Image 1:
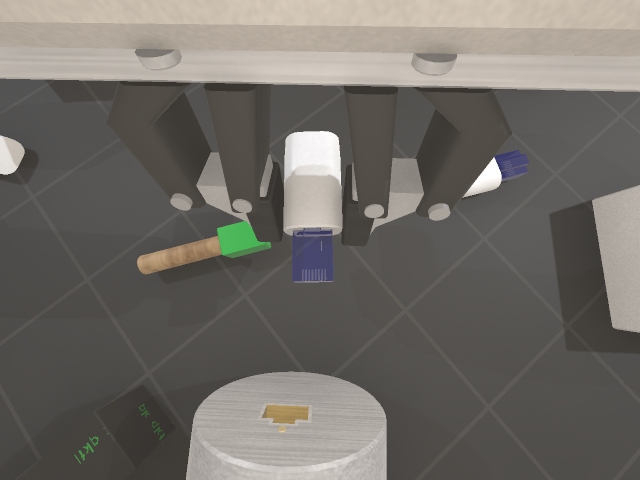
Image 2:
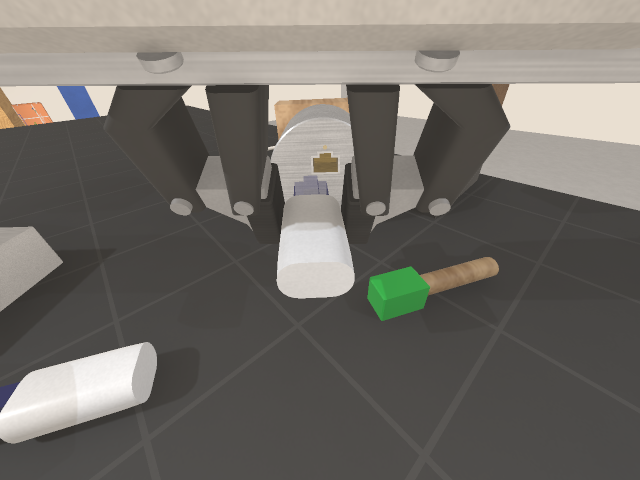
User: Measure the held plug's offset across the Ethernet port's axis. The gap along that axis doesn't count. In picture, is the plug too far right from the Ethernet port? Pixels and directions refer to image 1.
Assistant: Yes

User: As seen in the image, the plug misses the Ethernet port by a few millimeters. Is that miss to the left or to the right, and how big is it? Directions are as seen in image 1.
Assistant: To the right, 5.6 mm

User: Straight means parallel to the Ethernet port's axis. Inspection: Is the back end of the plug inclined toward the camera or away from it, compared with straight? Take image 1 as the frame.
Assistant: The back end is inclined 2.5° away from the camera.

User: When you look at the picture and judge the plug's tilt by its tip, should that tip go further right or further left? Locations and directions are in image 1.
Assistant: The tip should go further left.

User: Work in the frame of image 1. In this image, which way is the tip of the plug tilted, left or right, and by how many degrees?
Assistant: Right, 3.3 degrees

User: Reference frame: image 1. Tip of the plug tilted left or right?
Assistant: Right

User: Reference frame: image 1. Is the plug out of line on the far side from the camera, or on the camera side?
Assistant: On the camera side, 4.0 mm.

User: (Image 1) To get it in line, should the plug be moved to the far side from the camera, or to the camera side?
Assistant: To the far side from the camera, 4.0 mm.

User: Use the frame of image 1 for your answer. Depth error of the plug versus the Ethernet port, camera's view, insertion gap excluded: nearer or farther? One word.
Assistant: nearer
